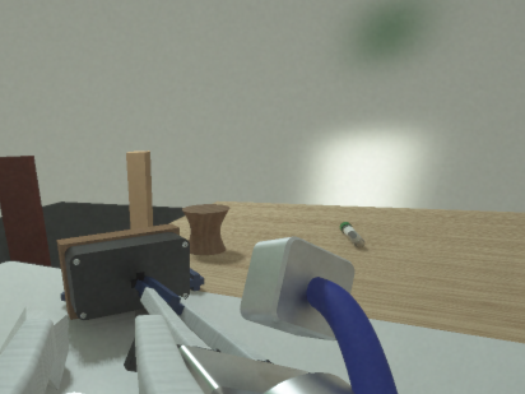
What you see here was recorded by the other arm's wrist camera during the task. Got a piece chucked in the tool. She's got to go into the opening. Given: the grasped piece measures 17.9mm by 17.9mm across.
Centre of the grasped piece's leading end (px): [145, 286]
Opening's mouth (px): [141, 282]
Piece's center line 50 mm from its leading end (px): [170, 306]
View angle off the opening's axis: 28°
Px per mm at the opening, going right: 1.1
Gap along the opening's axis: 11.0 mm
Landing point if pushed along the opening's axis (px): [141, 282]

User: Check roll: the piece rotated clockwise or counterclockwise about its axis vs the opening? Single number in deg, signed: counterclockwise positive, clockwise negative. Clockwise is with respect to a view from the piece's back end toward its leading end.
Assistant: -25

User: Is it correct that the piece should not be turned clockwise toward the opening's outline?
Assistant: Yes

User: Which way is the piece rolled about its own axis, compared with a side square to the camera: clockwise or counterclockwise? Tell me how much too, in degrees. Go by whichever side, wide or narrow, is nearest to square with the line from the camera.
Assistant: Counterclockwise, 21°

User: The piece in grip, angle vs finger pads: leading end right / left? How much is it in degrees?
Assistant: 0°

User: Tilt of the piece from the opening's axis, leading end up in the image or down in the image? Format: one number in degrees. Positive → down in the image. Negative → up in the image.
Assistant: +3
